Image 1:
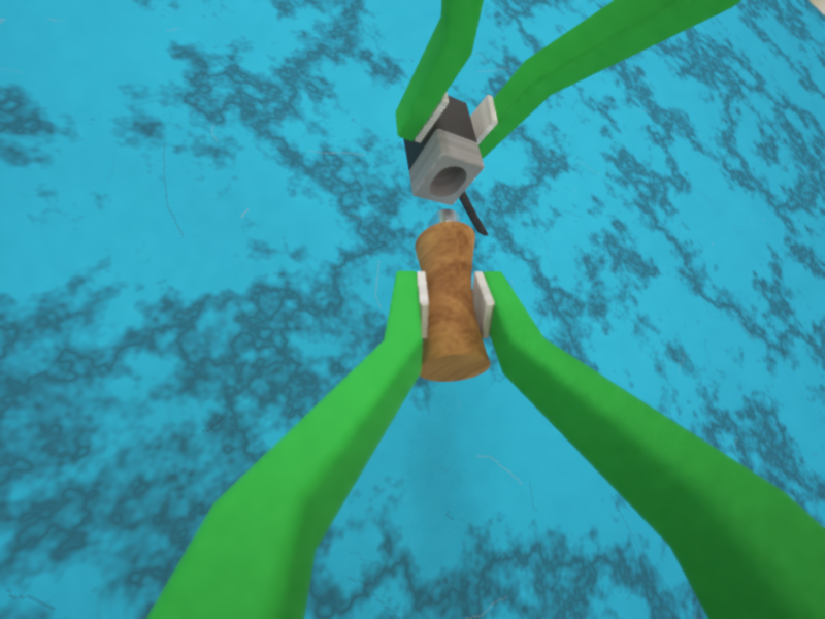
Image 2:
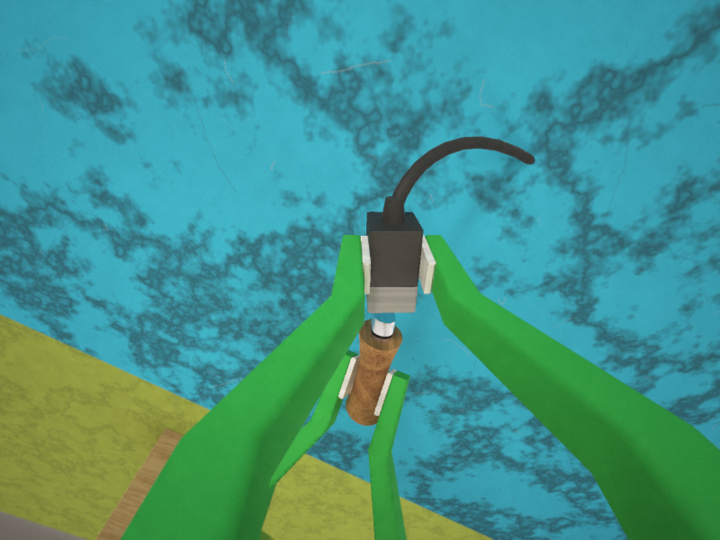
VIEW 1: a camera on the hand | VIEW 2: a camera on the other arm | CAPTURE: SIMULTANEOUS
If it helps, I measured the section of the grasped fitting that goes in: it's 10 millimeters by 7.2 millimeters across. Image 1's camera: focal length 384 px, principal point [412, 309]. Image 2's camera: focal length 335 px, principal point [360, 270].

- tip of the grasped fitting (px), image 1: [443, 221]
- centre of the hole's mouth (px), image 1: [447, 182]
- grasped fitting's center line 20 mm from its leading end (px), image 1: [447, 285]
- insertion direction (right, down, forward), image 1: [-0.13, -0.90, 0.41]
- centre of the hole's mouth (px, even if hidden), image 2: [388, 298]
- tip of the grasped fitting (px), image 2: [384, 314]
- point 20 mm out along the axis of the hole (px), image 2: [385, 350]
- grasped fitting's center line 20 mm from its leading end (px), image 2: [374, 362]
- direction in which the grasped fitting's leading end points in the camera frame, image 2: [0.15, -0.89, -0.43]
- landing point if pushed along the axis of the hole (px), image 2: [386, 290]
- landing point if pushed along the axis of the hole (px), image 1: [437, 194]
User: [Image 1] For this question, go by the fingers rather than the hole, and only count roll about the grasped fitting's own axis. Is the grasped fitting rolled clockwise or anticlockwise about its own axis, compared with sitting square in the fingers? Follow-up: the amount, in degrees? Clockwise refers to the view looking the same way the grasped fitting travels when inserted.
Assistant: 26° clockwise
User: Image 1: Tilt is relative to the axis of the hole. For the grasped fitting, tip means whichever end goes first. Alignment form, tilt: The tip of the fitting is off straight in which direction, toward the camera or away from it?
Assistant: The tip is off straight by 6° away from the camera.
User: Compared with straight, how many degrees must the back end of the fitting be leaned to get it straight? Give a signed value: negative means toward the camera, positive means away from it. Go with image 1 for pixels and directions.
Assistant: +6°
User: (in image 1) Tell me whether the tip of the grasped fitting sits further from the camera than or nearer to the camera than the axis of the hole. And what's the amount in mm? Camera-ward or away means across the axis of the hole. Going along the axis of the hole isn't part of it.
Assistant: 3.5 mm further
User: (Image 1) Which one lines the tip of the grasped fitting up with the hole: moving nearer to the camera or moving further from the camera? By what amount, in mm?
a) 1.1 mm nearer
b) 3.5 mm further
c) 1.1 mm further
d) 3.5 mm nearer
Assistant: d
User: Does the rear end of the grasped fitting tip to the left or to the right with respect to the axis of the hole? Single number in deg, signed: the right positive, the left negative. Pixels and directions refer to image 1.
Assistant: -6
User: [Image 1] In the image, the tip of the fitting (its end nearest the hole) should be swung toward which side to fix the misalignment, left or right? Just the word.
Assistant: left
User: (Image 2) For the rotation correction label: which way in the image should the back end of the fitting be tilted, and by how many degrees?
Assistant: Right, 8°
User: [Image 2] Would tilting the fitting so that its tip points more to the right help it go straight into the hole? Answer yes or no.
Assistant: no
